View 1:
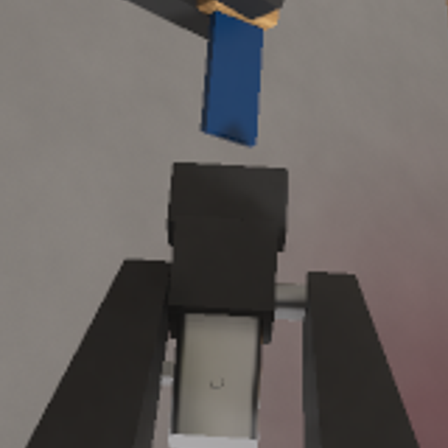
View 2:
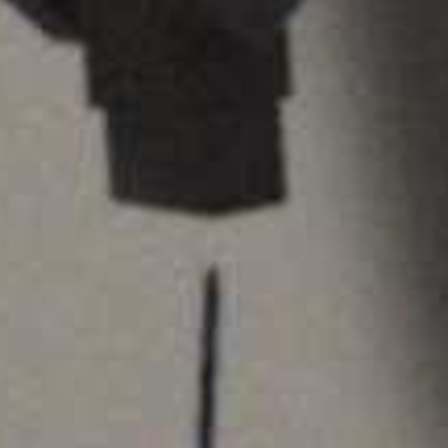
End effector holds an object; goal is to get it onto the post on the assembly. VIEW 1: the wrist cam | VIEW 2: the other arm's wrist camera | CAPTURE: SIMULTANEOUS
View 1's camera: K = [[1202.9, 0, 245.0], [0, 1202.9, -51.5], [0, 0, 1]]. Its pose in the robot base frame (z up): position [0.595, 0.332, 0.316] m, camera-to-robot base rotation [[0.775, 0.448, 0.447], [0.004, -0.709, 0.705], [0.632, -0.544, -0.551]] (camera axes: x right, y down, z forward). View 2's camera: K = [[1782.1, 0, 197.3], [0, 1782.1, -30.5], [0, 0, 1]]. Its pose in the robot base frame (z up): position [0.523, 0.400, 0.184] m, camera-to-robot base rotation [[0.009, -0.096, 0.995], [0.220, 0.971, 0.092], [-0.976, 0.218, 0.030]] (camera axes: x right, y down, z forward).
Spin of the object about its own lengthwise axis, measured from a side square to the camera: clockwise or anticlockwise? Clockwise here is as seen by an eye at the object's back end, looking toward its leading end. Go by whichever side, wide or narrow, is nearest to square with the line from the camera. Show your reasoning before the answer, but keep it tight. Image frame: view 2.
Across its leading end, its midline runs from [157, 211] to [234, 195]
Square to the camera, that would run from [149, 206] to [244, 199]
So it's rolled about 36° anticlockwise
Answer: Anticlockwise
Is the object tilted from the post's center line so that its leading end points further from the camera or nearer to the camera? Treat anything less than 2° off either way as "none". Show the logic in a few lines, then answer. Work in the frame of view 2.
If it were straight, the object would be seen about 85° from end-on
It's seen about 80° from end-on
Its back end leans 85 - 80 = 5° nearer to the camera, so its leading end points further from the camera
Answer: Further
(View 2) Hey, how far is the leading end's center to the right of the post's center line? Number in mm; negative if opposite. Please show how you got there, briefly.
Leading end at [196, 203], post at [212, 271]
Gap along the axis ≈ 6.5 mm
Pushed straight on, it lands at [194, 271]
Its miss has a component of 18.6 px to the left
Scale that way ≈ 10.45 px/mm
Offset = 18.6 / 10.45 = 1.8 mm
Answer: -1.8
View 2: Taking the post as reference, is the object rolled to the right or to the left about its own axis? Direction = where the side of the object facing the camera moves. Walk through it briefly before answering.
Across its leading end, its midline runs from [157, 211] to [234, 195]
Matched to the post, that would run from [149, 206] to [244, 199]
So it's rolled about 37° to the right
Answer: Right
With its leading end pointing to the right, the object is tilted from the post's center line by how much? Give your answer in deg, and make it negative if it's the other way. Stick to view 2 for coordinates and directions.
7
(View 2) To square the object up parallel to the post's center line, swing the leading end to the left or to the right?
Left
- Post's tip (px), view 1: [228, 140]
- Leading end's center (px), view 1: [230, 177]
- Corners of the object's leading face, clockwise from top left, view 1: [172, 160], [289, 167], [285, 193], [173, 187]
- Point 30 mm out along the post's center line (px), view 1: [213, 338]
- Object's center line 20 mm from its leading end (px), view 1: [221, 306]
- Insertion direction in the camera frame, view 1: [0.06, -0.88, 0.47]
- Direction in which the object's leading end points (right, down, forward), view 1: [0.05, -0.81, 0.59]
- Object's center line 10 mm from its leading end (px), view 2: [189, 99]
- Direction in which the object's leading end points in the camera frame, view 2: [0.07, 1.00, 0.04]
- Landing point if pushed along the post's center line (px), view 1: [233, 136]
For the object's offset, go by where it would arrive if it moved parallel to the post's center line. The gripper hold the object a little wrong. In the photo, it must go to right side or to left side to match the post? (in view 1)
Left side
